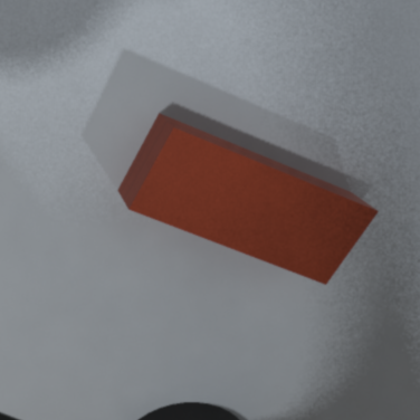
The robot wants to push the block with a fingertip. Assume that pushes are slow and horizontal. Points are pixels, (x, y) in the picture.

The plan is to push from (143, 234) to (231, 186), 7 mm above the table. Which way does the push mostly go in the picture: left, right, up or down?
right

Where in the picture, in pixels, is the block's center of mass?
(243, 200)

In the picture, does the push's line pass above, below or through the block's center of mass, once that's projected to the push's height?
Above it

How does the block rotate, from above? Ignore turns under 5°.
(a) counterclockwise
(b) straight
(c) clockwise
c
